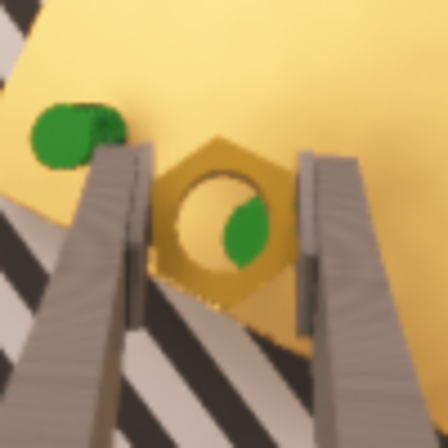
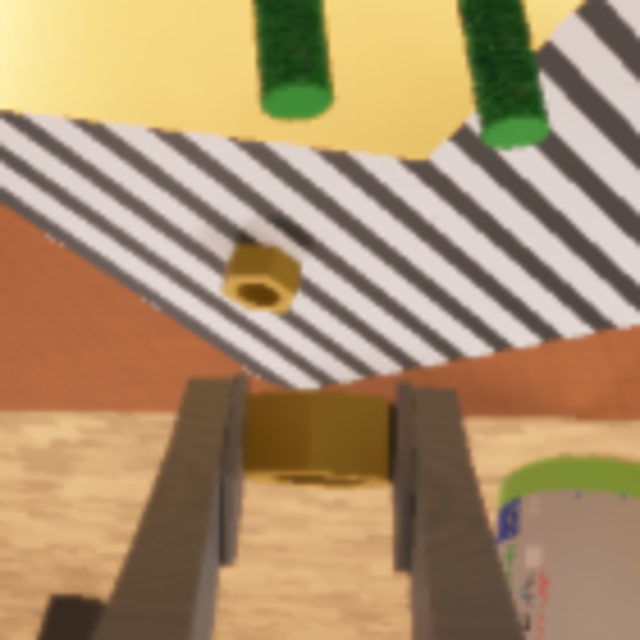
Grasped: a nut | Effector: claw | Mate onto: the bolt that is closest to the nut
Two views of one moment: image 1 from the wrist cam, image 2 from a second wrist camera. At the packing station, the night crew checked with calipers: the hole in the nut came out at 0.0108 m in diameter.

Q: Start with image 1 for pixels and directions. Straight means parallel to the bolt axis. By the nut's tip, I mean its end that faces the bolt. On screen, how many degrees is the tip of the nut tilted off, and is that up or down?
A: 9°, down

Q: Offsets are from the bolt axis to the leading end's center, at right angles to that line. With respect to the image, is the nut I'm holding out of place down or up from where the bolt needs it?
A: up

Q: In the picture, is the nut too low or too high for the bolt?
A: It's too high in the picture.

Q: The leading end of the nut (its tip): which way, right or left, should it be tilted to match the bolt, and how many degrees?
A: Right, 8°

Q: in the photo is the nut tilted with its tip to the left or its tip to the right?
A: left

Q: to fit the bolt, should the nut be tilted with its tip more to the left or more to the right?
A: right
